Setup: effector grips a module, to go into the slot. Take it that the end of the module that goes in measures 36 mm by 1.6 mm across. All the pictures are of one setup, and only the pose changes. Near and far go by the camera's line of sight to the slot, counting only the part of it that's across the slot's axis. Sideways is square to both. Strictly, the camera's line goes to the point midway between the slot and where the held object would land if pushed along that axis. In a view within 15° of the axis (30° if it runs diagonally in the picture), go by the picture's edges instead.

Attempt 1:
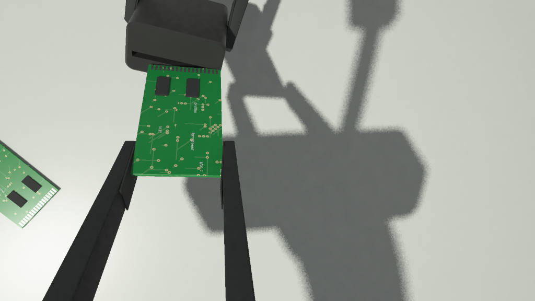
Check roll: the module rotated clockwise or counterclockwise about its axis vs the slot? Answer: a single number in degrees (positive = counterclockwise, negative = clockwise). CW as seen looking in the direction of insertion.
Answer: 7
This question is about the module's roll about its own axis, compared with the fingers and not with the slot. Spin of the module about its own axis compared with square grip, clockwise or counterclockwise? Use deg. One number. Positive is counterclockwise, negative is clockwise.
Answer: -7
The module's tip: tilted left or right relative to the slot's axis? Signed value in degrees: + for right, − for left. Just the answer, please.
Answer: -6
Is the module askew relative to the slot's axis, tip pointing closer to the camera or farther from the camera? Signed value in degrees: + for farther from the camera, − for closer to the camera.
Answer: -7
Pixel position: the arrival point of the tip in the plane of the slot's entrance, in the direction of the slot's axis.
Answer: (185, 66)

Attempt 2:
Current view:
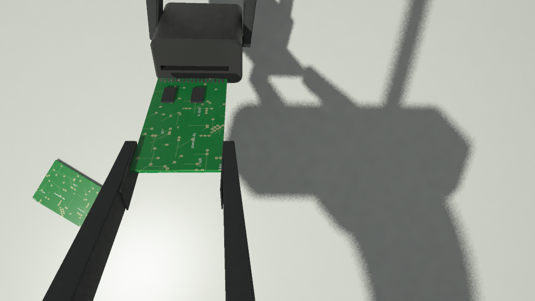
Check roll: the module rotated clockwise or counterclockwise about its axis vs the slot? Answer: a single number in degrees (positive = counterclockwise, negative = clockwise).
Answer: 0
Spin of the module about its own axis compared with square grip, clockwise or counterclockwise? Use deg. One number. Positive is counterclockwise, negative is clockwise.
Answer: 0
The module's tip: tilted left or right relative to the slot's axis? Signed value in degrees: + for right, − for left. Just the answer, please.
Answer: 0
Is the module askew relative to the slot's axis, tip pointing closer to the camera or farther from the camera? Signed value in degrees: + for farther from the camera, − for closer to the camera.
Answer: 0
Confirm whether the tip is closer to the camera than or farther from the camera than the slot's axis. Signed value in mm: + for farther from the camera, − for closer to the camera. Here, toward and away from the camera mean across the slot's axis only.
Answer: 0.0
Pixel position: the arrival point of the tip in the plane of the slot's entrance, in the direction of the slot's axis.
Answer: (194, 68)

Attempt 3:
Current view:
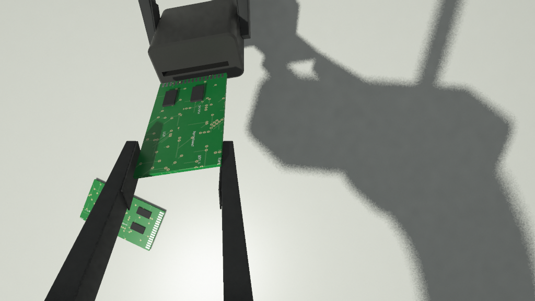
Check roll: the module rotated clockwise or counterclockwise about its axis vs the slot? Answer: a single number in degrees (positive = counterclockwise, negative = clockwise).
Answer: 0
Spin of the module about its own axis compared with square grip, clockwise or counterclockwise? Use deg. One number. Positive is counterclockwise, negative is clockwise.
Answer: 12
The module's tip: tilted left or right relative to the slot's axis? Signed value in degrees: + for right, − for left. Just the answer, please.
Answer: 0
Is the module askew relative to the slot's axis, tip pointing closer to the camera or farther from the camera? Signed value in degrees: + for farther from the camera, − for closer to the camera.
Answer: 0
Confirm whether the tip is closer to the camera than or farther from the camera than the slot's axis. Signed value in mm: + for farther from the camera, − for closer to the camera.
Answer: 0.1
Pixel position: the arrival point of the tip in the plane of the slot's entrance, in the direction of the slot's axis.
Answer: (195, 69)

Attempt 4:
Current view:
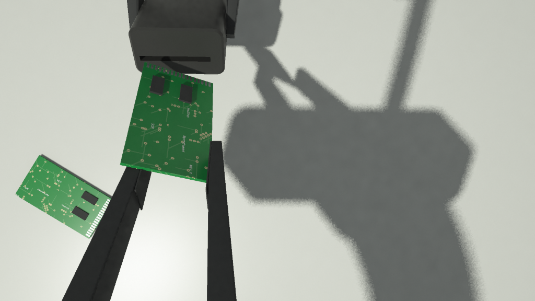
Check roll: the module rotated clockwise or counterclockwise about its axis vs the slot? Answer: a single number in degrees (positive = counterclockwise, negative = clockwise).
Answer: -23
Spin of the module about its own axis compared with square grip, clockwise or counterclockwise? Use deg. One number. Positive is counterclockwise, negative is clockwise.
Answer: -23
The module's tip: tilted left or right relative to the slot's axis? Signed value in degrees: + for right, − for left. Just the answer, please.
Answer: -4
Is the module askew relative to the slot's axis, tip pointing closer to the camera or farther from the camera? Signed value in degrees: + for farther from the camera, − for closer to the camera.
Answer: -3
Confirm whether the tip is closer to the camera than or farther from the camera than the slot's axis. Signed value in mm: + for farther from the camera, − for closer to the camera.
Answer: 1.6
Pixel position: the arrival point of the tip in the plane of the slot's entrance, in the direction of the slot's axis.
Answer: (182, 63)

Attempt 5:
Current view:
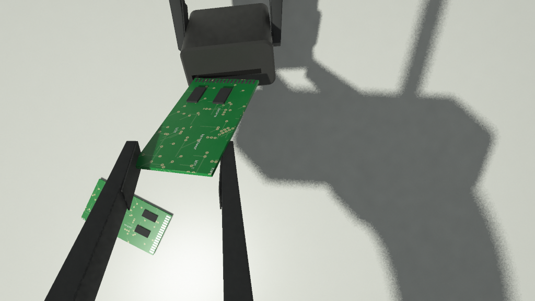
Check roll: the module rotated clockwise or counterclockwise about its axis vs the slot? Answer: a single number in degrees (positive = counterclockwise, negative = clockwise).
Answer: 3
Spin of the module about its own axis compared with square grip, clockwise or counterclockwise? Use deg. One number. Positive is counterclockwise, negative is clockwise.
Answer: 11
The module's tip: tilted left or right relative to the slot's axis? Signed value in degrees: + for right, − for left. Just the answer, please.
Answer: 17
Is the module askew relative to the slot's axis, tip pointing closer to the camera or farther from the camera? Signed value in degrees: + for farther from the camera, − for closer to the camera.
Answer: -3
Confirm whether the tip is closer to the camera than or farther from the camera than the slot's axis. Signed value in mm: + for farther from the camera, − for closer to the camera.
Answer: 0.0
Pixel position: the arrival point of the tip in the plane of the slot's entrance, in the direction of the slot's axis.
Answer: (226, 74)
